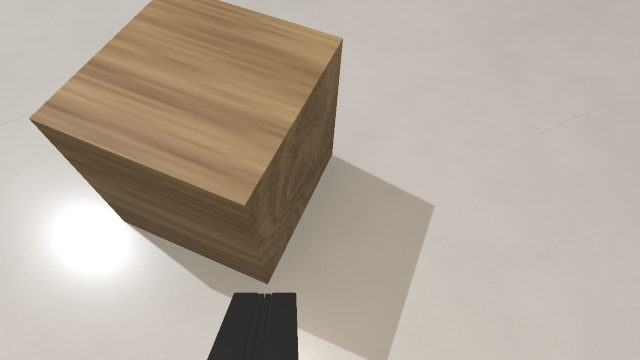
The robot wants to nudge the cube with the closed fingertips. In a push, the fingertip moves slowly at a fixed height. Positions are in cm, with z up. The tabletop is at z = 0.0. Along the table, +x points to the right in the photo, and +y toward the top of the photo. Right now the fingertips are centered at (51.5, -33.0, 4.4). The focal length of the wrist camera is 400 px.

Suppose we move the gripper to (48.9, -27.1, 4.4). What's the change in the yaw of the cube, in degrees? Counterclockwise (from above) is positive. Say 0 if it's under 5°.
0
